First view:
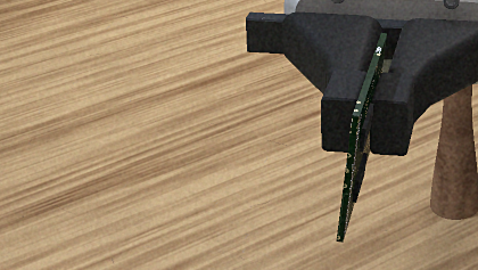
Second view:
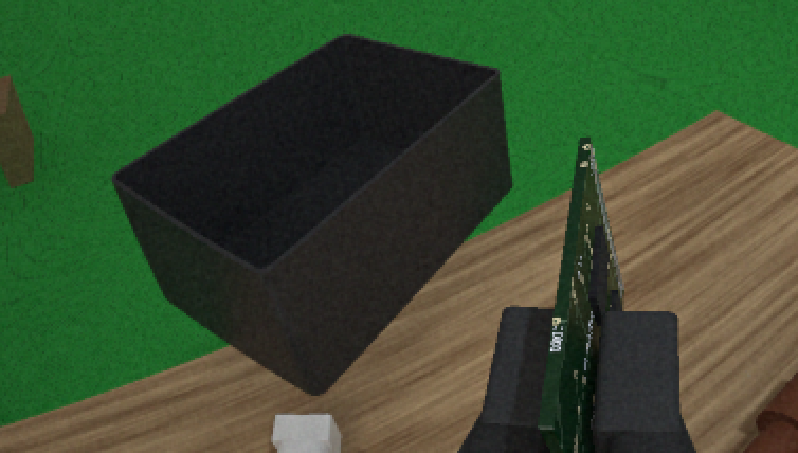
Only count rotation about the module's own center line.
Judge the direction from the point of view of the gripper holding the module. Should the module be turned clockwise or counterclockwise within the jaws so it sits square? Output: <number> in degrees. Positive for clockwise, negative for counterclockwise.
7
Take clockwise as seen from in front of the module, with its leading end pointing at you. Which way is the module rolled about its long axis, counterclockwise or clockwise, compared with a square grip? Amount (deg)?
clockwise, 7°
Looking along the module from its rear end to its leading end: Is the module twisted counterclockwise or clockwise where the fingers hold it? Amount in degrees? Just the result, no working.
counterclockwise, 7°
